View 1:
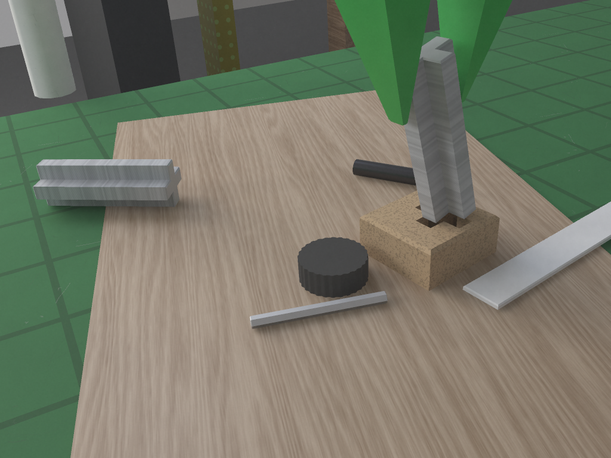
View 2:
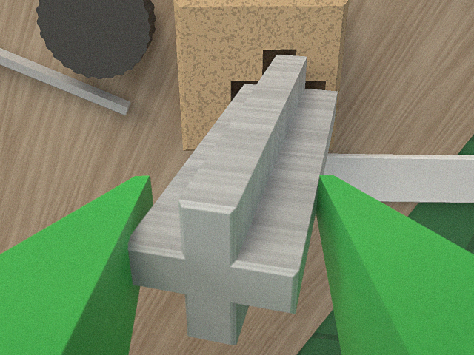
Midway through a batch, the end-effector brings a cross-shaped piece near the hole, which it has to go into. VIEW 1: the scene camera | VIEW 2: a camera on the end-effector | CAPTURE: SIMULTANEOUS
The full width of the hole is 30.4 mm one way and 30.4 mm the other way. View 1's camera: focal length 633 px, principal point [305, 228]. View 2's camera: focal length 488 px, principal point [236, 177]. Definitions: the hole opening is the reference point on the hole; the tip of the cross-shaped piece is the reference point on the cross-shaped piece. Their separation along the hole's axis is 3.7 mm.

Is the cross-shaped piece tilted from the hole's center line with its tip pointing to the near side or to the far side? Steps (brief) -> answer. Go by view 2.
Tip at [289, 100]
50 mm back along its center line: [256, 173]
If it were straight, that would be at [312, 180]
The difference has a component of 16.2 px to the near side
At about 3.76 px/mm, that's 16.2 / 3.76 = 4.3 mm
Its tail end leans asin(4.3 / 50) = 5° that way, so its tip points to the far side
Answer: Far side

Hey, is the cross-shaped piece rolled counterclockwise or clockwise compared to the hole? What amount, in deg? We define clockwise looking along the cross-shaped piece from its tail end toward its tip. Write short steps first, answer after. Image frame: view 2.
Across its tip, its midline runs from [247, 96] to [333, 104]
Matched to the hole, that would run from [247, 96] to [333, 104]
So it's rolled about 0°
Answer: 0°

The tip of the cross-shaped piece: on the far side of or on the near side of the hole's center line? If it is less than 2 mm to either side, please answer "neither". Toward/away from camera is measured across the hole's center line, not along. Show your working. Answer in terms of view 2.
View 2: tip at [289, 100], hole at [277, 96]
View 1: tip at [448, 205], hole at [443, 214]
Let g be the gap along the axis, d the offset away from view 2's camera, and s the offset to the right in view 2
s ≈ 3.4 mm
In view 2 it looks 2.3 mm out along the axis: 0.36 g + 0.93 d - 0.03 s = 2.3
In view 1 it looks 4.5 mm out along the axis: 0.87 g - 0.2 d + 0.45 s = 4.5
Solving: g = 3.7 mm, d = 1.2 mm
Answer: neither

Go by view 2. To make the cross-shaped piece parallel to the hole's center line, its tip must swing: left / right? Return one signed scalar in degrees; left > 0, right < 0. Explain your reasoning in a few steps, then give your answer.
Tip at [289, 100]
50 mm back along its center line: [256, 173]
If it were straight, that would be at [312, 180]
The difference has a component of 52.0 px left
At about 4.38 px/mm, that's 52.0 / 4.38 = 11.9 mm
Its tail end leans asin(11.9 / 50) = 14° that way, so its tip points right
Answer: +14
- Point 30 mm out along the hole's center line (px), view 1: [446, 161]
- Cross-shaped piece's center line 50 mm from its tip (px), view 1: [434, 124]
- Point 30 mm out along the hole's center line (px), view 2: [286, 135]
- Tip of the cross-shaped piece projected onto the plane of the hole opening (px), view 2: [288, 96]
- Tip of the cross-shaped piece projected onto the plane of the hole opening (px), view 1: [447, 211]

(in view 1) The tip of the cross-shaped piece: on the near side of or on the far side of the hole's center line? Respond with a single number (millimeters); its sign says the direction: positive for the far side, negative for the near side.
+2.6

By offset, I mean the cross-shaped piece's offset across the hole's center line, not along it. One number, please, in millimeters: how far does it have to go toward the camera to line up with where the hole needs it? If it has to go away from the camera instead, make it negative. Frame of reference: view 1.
+2.6 mm
